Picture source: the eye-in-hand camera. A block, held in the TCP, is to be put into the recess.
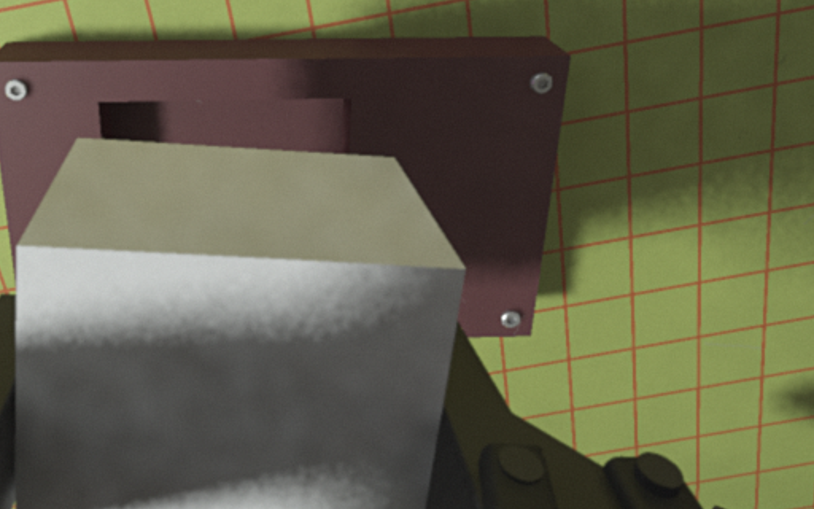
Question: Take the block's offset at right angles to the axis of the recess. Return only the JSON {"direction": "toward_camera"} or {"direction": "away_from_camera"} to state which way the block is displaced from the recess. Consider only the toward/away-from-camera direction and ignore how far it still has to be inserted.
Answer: {"direction": "toward_camera"}
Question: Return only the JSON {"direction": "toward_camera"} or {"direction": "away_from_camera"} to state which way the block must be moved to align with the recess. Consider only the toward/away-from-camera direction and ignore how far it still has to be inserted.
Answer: {"direction": "away_from_camera"}
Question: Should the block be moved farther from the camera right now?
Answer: Yes
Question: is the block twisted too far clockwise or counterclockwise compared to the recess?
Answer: clockwise
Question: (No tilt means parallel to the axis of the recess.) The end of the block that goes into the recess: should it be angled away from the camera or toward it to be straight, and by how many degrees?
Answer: Toward the camera, 5°
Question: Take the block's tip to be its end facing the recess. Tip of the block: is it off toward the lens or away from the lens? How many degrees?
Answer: Away from the lens, 5°
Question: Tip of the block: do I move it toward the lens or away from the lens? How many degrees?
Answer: Toward the lens, 5°
